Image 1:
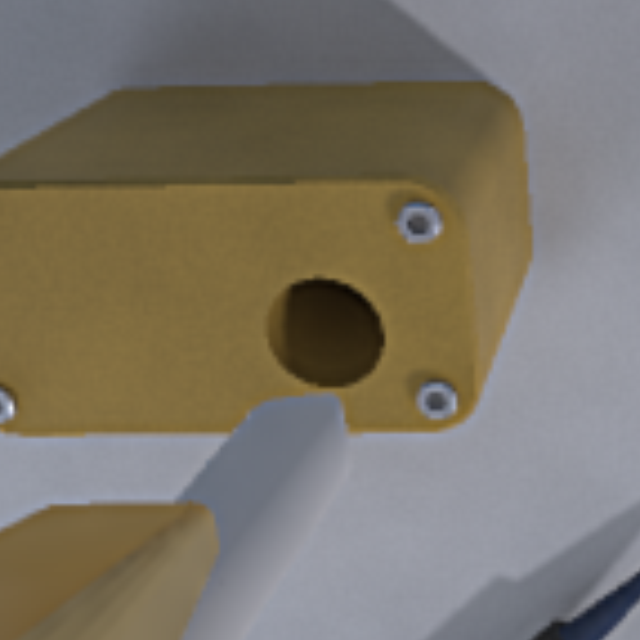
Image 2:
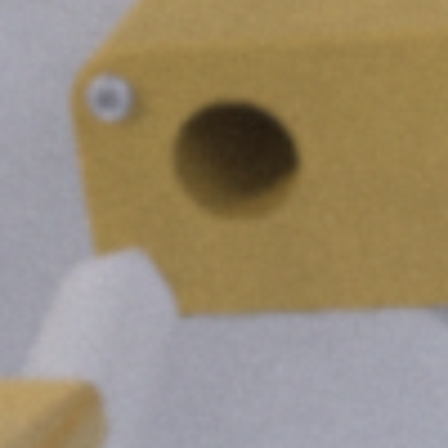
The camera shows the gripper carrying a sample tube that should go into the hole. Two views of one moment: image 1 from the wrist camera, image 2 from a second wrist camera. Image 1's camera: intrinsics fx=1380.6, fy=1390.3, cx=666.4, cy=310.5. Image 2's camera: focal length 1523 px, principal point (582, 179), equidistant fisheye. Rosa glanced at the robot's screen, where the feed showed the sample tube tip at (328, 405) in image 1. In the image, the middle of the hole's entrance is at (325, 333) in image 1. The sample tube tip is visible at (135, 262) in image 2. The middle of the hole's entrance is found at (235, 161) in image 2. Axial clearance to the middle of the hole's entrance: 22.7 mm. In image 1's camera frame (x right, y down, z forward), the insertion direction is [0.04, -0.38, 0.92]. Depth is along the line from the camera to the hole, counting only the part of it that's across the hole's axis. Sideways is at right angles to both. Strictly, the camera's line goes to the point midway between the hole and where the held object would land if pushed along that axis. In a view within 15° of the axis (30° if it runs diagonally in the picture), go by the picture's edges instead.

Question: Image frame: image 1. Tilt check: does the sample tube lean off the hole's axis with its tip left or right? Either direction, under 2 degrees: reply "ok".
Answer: Right

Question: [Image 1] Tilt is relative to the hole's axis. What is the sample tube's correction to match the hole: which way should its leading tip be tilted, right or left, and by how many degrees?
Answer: Left, 3 degrees

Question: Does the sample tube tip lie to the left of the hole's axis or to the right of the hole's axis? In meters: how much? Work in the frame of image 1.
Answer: Right, 0.0067 m

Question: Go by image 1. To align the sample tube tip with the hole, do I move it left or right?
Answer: Left

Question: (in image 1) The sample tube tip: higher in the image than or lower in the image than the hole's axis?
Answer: Higher

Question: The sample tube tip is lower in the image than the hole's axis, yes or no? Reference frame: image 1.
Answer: No

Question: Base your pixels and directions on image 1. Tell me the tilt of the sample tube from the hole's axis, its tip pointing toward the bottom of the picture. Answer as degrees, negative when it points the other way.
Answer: 1
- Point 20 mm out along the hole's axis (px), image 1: (276, 405)
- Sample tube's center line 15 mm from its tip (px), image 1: (279, 471)
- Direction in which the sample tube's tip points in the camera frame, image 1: [0.10, -0.37, 0.92]
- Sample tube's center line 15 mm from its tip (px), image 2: (108, 335)
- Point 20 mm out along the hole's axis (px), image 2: (203, 236)
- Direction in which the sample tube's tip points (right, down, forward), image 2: [-0.10, -0.40, 0.91]
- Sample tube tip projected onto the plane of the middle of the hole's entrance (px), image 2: (179, 174)
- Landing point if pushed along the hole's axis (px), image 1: (378, 323)

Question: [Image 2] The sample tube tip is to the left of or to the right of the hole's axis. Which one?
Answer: Left

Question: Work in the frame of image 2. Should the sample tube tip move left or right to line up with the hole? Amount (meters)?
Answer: Right, 0.0052 m
